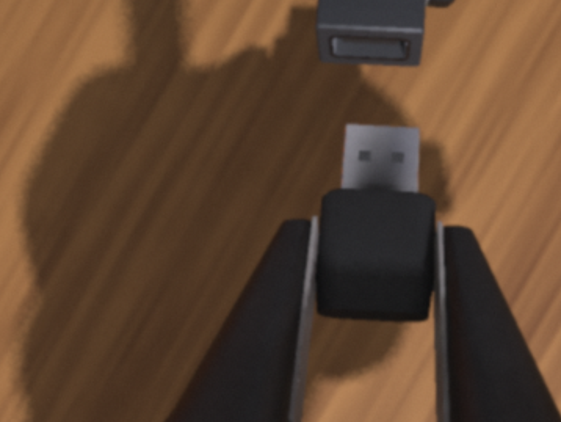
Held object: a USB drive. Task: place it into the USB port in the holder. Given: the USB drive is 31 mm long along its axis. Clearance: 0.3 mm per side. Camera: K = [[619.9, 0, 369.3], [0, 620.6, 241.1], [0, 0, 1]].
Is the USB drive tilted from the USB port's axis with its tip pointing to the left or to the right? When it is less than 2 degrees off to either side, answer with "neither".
neither

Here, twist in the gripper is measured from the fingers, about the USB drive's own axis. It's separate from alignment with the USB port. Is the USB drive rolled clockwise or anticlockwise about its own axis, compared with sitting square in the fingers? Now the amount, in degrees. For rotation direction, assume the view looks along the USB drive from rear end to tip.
0.1 degrees anticlockwise

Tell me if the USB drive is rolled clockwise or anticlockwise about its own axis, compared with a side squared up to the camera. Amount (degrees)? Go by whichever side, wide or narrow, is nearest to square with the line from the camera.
0.3 degrees anticlockwise
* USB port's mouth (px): (369, 48)
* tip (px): (382, 131)
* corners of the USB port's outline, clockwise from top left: (332, 37), (406, 41), (405, 58), (334, 55)
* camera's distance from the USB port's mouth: 11.2 cm
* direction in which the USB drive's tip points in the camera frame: [0.05, -0.94, 0.33]
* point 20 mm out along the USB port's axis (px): (362, 153)
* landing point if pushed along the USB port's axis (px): (387, 48)
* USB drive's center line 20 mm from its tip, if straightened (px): (376, 247)
